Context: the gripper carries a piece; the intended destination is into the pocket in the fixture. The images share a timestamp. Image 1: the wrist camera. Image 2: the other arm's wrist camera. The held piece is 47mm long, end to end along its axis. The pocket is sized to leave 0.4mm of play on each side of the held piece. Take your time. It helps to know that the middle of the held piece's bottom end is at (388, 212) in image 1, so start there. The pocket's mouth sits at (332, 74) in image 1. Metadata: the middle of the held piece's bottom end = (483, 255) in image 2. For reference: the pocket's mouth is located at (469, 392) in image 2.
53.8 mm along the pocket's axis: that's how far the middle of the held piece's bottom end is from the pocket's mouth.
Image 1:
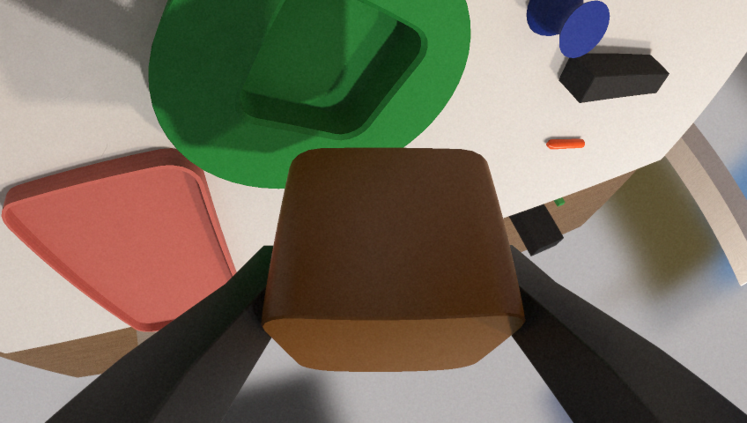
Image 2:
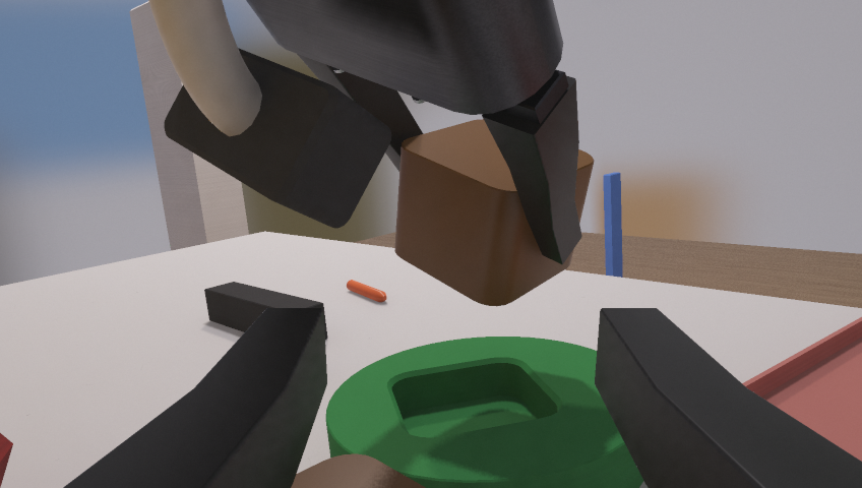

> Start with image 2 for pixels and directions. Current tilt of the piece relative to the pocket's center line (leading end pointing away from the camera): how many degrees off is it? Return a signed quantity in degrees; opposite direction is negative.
18
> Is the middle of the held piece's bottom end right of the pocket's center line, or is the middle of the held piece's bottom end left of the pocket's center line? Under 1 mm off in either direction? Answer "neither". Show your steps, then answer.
Leading end at (483, 255), pocket at (469, 392)
Gap along the axis ≈ 53.8 mm
Pushed straight in, it lands at (491, 374)
Its miss has a component of 22.9 px right
Scale that way ≈ 2.35 px/mm
Offset = 22.9 / 2.35 = 9.7 mm
Answer: right
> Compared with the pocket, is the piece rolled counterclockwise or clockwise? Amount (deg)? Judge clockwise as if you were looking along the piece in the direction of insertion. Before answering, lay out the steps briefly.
Across its leading end, its midline runs from (432, 228) to (540, 285)
Matched to the pocket, that would run from (465, 222) to (504, 295)
So it's rolled about 35° counterclockwise
Answer: 35° counterclockwise
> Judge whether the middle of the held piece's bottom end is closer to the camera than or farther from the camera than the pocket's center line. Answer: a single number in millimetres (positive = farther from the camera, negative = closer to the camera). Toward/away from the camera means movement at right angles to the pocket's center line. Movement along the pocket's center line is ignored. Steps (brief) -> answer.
Image 2: leading end at (483, 255), pocket at (469, 392)
Image 1: leading end at (388, 212), pocket at (332, 74)
Let g be the gap along the axis, d the offset away from image 2's camera, and s the offset to the right in image 2
s ≈ 9.7 mm
In image 2 it looks 55.5 mm out along the axis: 0.91 g + 0.42 d - 0.01 s = 55.5
In image 1 it looks -1.9 mm across the axis (right is positive): 0.43 d - 0.9 s = -1.9
Solving: g = 53.8 mm, d = 15.9 mm
Answer: 15.9
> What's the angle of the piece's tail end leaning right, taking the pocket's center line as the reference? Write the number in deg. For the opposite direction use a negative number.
10
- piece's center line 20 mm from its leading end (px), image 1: (389, 265)
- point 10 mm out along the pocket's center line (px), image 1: (339, 89)
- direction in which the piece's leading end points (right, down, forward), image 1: [0.00, -0.81, 0.59]
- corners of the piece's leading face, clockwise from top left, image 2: (383, 249), (474, 210), (580, 261), (494, 314)
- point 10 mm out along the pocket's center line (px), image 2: (467, 369)
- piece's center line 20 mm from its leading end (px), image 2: (489, 212)
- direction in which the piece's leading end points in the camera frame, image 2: [-0.09, 0.86, 0.50]
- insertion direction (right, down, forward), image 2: [0.08, 0.97, 0.21]
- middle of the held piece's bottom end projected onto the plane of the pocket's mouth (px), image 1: (342, 107)
